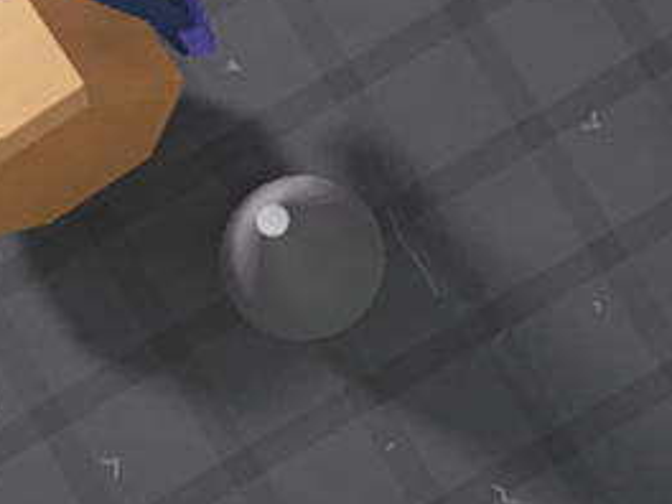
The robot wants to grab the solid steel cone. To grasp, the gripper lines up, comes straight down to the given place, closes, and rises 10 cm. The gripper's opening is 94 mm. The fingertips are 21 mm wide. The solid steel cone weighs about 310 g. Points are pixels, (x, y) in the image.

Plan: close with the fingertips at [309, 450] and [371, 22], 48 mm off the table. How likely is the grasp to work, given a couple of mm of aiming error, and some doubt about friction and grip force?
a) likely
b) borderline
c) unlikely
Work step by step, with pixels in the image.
Way in: clear.
The fingers overlap it by 22 mm from their tips.
Width at the pads: 17 mm
Once gripped, the pads press on it about 15° from head-on.
Weight: about 310 g
Center of mass: [295, 249], 5 mm horizontally from the middle of where it's gripped
The pads can hold that.
Answer: a
